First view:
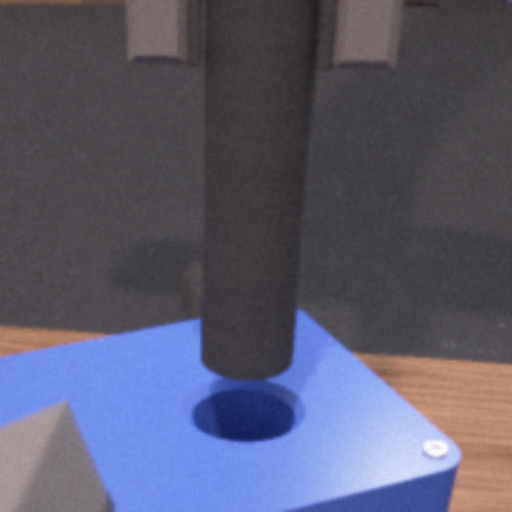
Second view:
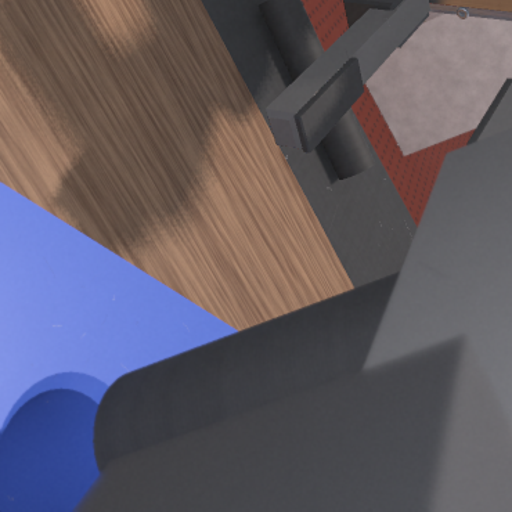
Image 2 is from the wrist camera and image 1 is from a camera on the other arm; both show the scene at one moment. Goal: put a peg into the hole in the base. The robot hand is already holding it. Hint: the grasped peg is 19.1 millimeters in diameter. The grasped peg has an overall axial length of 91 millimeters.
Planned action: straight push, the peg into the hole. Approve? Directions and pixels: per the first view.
Yes. It's lined up and straight, so guide it straight in.
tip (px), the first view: (246, 357)
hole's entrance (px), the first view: (243, 408)
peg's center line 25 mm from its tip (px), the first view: (252, 240)
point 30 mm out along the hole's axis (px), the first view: (250, 275)
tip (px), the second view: (145, 437)
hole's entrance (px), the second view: (74, 462)
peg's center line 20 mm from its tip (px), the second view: (268, 392)
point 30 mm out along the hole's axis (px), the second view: (256, 396)
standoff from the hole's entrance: 12 mm
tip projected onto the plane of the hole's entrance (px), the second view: (73, 463)
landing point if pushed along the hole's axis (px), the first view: (244, 408)
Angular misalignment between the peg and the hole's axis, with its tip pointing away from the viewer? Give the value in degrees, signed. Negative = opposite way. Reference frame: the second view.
0
